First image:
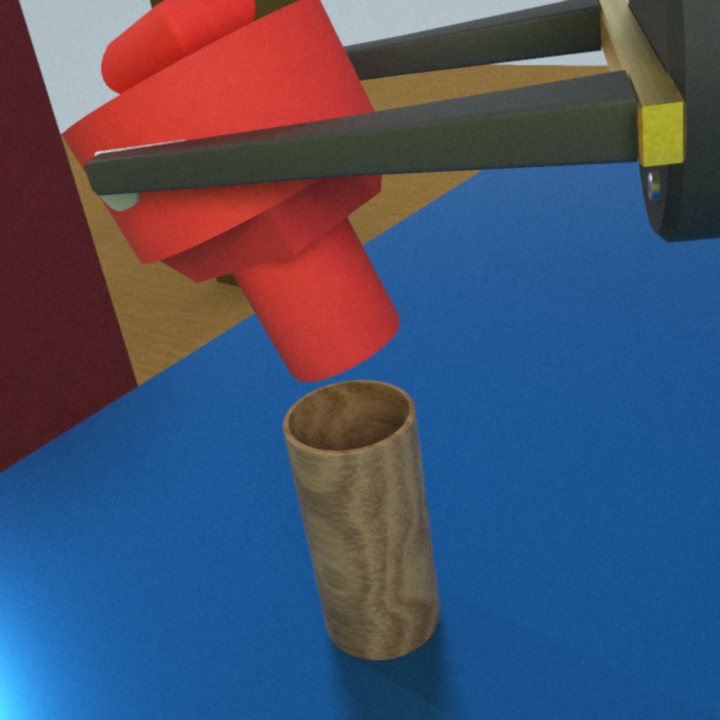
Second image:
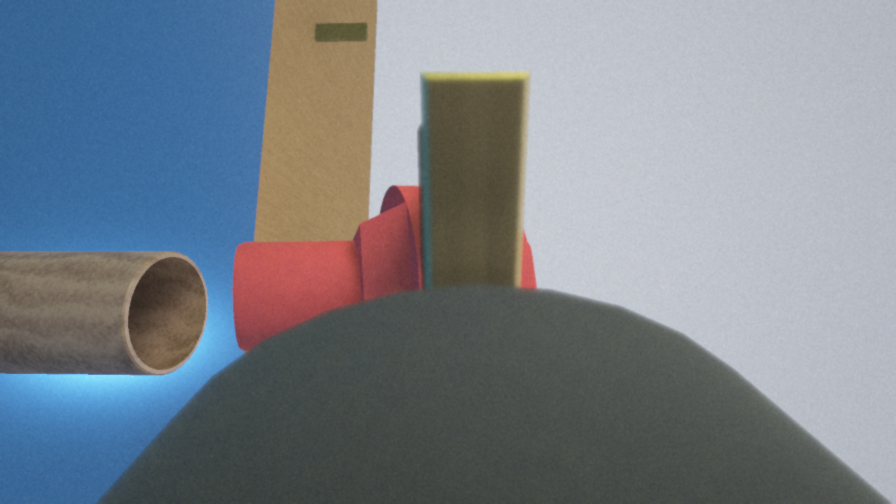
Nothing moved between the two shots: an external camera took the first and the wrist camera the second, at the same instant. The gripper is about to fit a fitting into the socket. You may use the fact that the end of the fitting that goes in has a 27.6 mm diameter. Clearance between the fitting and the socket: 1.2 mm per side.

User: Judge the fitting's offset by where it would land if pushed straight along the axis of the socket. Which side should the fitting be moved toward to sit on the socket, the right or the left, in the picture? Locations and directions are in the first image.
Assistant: left
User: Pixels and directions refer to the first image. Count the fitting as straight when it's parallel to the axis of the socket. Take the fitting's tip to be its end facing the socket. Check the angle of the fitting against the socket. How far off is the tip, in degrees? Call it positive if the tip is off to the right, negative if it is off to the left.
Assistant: +19°
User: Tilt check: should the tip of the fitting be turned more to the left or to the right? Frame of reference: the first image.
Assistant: left
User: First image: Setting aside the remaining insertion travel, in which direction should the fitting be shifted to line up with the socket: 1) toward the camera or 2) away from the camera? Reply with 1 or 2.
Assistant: 2
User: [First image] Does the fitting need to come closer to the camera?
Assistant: No.
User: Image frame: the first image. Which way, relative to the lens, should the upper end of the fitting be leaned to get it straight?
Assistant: Toward the lens
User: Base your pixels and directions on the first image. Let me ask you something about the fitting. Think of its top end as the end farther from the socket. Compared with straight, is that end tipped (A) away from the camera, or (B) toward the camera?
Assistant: A
